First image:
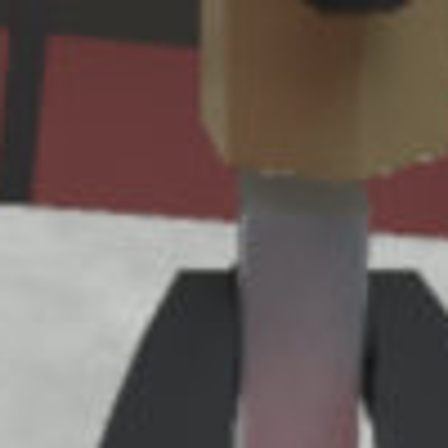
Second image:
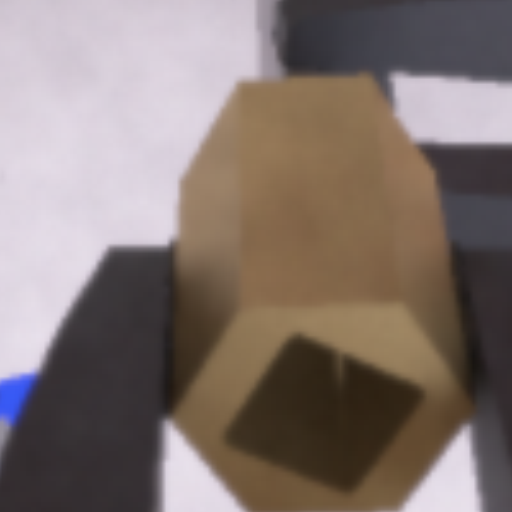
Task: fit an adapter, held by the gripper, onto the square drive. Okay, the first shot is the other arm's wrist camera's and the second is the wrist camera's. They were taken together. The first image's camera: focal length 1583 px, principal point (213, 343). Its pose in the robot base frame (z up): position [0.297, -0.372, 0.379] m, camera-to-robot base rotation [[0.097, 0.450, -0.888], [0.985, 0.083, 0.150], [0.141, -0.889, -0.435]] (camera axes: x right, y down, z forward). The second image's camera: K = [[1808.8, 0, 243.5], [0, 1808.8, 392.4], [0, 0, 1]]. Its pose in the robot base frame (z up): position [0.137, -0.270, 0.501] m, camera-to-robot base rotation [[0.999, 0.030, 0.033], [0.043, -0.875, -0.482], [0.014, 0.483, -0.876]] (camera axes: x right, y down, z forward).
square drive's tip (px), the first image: (302, 191)
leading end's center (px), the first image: (323, 138)
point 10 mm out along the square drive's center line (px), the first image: (304, 95)
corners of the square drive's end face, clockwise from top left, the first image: (237, 169), (360, 169), (371, 216), (239, 216)
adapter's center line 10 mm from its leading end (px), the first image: (326, 40)
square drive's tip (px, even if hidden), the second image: (331, 175)
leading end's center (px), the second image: (306, 175)
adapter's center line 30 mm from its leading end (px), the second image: (318, 348)
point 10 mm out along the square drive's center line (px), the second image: (335, 226)
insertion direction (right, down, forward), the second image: [-0.01, -0.60, 0.80]
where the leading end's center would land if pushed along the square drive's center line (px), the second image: (304, 153)
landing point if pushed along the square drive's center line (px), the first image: (321, 180)
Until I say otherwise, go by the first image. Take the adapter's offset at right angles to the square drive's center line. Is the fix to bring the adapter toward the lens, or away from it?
Toward the lens, 3.3 mm.
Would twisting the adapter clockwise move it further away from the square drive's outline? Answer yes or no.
Yes
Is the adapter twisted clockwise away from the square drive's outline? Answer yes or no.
Yes
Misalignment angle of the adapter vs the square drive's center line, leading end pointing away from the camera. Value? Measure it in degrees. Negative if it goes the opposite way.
0
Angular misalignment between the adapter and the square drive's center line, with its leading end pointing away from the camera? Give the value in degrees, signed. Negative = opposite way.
0
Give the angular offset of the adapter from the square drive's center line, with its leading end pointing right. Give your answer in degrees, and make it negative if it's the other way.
0
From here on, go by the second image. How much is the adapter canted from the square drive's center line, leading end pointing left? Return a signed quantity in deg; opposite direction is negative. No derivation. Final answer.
0
